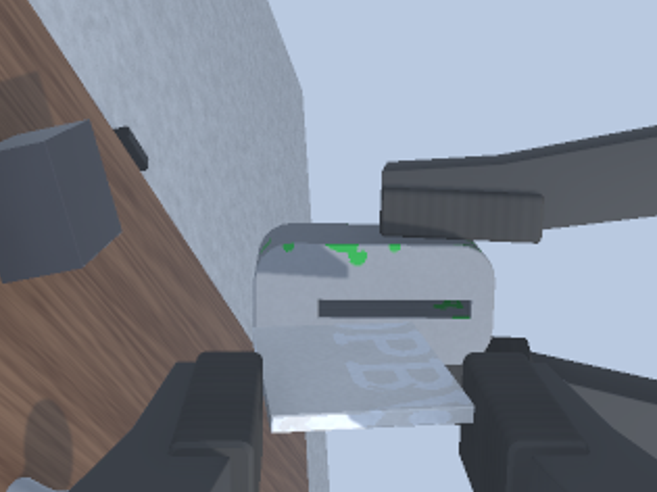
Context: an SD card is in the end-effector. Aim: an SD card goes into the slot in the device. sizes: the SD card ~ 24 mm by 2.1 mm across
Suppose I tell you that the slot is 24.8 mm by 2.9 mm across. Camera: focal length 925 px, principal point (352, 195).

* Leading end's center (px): (333, 331)
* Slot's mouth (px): (394, 309)
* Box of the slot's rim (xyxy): [317, 300, 470, 318]
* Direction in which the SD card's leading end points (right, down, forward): [-0.17, -0.18, 0.97]
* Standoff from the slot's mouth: 11 mm
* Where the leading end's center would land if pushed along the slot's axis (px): (330, 308)

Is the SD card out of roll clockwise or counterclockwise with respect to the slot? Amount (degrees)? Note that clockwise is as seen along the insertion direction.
0.0°

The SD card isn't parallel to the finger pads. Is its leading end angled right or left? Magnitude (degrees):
6.5° left

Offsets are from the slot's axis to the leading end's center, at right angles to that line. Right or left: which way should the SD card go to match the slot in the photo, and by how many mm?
Right, 10 mm

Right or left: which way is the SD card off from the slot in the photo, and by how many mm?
Left, 10 mm

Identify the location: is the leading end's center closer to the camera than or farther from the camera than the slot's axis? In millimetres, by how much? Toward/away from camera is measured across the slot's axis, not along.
2 mm closer

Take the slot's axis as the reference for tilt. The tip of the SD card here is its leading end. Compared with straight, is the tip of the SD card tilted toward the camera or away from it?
The tip is tilted 1.7° toward the camera.

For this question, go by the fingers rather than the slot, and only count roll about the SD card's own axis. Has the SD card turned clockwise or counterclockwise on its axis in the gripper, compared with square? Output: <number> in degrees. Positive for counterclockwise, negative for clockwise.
0.0

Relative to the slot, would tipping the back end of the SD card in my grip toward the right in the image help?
No
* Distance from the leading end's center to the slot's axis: 10 mm
